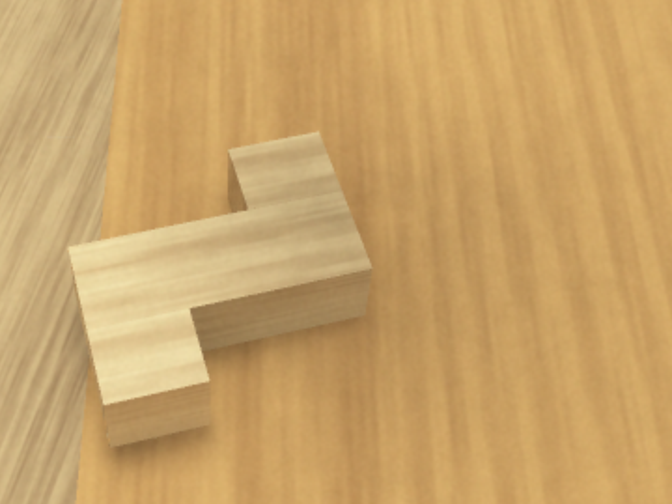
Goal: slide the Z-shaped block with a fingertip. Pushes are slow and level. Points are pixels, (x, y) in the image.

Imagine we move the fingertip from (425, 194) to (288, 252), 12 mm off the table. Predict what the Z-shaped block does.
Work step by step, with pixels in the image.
In the image, it goes mostly left.
The center of mass is at (219, 281).
The push's line passes through the center of mass.
Pushing left, through the center of mass, slides it with almost no turn.
Answer: It slides along with almost no turn.
